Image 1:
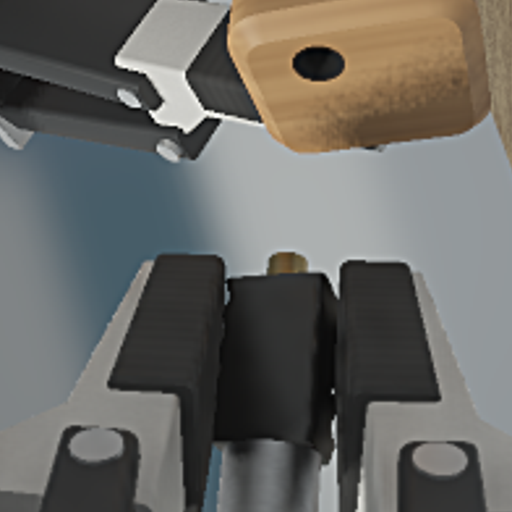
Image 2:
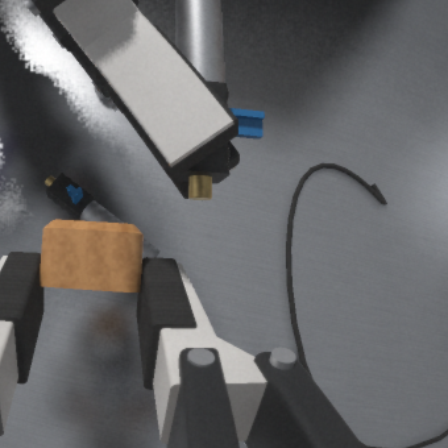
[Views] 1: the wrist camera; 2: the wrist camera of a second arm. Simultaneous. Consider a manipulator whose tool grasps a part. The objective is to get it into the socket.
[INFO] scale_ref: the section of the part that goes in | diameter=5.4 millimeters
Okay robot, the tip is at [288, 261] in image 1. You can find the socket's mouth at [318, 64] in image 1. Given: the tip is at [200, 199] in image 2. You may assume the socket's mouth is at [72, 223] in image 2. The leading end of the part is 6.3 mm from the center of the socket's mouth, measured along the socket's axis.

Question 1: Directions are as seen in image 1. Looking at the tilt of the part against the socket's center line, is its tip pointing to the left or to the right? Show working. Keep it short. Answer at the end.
Tip at [288, 261]
30 mm back along its center line: [270, 481]
If it were straight, that would be at [278, 482]
The difference has a component of 8.8 px to the left
At about 8.4 px/mm, that's 8.8 / 8.4 = 1.0 mm
Its tail end leans asin(1.0 / 30) = 2° that way, so its tip points to the right
Answer: right
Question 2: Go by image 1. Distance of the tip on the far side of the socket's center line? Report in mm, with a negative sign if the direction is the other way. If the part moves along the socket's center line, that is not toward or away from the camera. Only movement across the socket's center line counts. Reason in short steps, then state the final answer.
Image 1: tip at [288, 261], socket at [318, 64]
Image 2: tip at [200, 199], socket at [72, 223]
Let g be the gap along the axis, d the offset away from image 1's camera, and s the offset to the right in image 1
s ≈ -2.8 mm
In image 1 it looks 26.1 mm out along the axis: 0.74 g + 0.67 d + 0.01 s = 26.1
In image 2 it looks 28.5 mm across the axis (right is positive): 0.92 d + 0.38 s = 28.5
Solving: g = 6.2 mm, d = 32.1 mm
Answer: +32.1
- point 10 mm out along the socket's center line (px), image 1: [317, 139]
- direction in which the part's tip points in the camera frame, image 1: [0.07, -0.86, 0.51]
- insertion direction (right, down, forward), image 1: [0.03, -0.86, 0.51]
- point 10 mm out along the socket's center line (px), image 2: [75, 184]
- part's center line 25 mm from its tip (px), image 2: [200, 96]
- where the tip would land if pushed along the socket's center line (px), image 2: [199, 226]
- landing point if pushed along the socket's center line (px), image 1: [289, 221]
